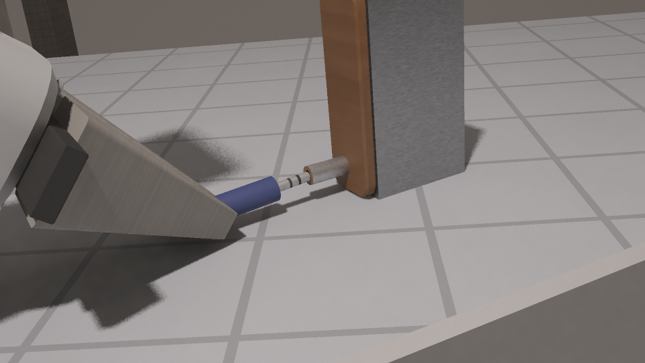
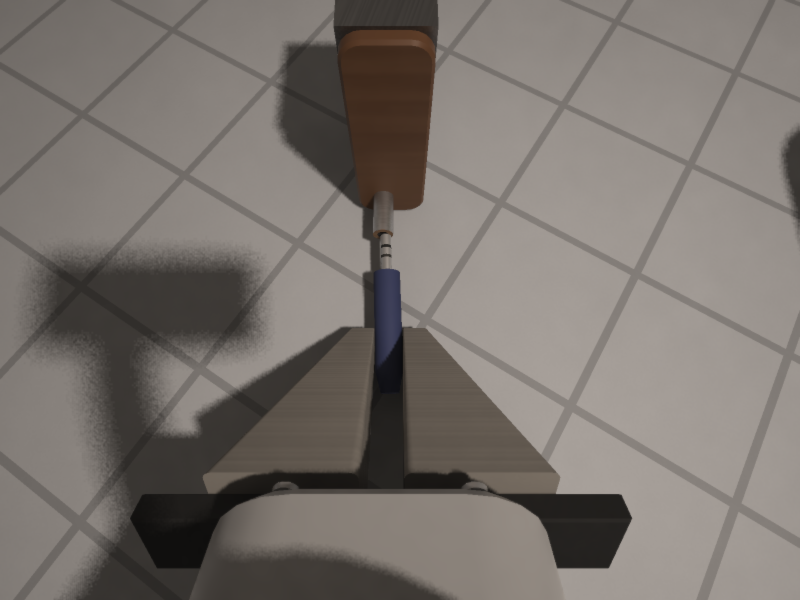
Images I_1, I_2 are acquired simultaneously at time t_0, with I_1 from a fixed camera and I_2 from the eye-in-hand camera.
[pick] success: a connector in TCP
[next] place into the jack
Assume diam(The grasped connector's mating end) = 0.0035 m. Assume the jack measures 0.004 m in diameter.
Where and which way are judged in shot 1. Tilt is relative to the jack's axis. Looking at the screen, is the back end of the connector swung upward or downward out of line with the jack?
downward

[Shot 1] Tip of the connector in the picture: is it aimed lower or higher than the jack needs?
higher

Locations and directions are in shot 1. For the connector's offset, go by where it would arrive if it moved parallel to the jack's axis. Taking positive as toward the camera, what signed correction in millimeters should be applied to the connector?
-0.9 mm

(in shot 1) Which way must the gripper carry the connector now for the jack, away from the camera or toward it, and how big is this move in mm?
Away from the camera, 0.9 mm.
